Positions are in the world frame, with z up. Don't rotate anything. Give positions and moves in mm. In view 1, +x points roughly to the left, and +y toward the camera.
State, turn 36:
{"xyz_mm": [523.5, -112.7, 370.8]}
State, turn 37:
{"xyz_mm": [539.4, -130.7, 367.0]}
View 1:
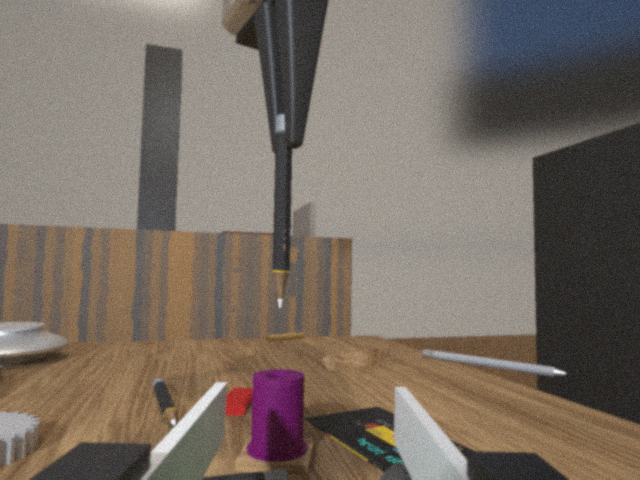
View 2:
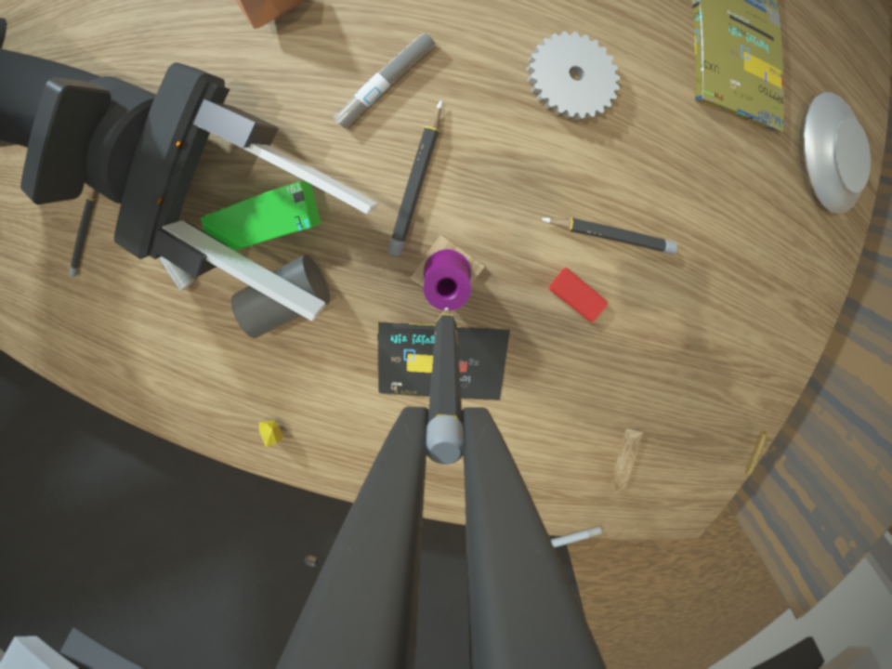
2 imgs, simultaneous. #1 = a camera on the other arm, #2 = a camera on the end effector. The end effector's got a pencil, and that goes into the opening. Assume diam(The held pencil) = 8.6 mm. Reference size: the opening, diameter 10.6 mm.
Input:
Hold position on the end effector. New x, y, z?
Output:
[539.4, -130.7, 367.0]

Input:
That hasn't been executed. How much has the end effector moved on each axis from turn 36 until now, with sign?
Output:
[15.9, -18.0, -3.8]
